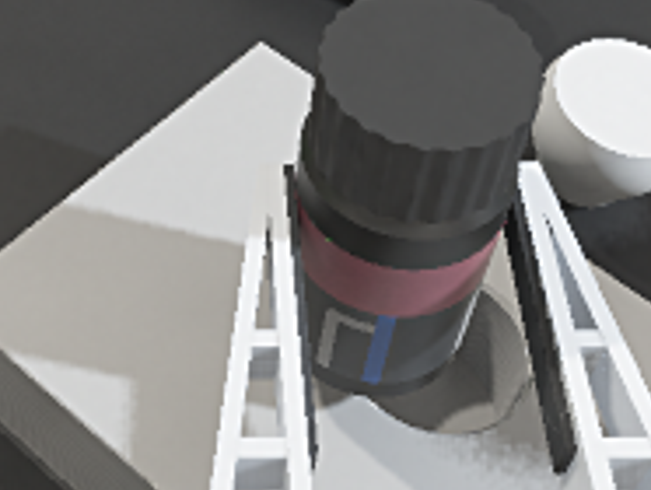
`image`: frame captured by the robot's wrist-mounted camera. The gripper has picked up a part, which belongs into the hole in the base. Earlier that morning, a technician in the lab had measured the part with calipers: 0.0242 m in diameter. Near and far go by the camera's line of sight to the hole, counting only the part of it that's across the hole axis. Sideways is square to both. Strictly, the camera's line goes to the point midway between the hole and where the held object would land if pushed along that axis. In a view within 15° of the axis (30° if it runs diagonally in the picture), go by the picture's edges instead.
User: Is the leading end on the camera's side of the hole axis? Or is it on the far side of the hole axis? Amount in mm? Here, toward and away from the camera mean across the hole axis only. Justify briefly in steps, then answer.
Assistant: Leading end at (367, 322), hole at (436, 346)
Gap along the axis ≈ 6.0 mm
Pushed straight in, it lands at (359, 346)
Its miss has a component of 27.5 px towards the camera
Scale that way ≈ 6.21 px/mm
Offset = 27.5 / 6.21 = 4.4 mm
Final answer: Camera's side, 4.4 mm
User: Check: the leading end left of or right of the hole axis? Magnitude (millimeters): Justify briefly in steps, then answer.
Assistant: Leading end at (367, 322), hole at (436, 346)
Gap along the axis ≈ 6.0 mm
Pushed straight in, it lands at (359, 346)
Its miss has a component of 72.2 px left
Scale that way ≈ 7.54 px/mm
Offset = 72.2 / 7.54 = 9.6 mm
Final answer: Left, 9.6 mm
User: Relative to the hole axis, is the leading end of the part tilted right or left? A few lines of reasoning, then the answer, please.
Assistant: Leading end at (367, 322)
50 mm back along its center line: (429, 66)
If it were straight, that would be at (448, 67)
The difference has a component of 17.4 px left
At about 9.96 px/mm, that's 17.4 / 9.96 = 1.7 mm
Its rear end leans asin(1.7 / 50) = 2° that way, so its leading end points right
Final answer: Right
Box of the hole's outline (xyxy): [344, 269, 529, 430]
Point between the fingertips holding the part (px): (395, 176)
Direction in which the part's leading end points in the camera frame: [0.00, 0.63, 0.78]
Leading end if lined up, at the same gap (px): (446, 322)
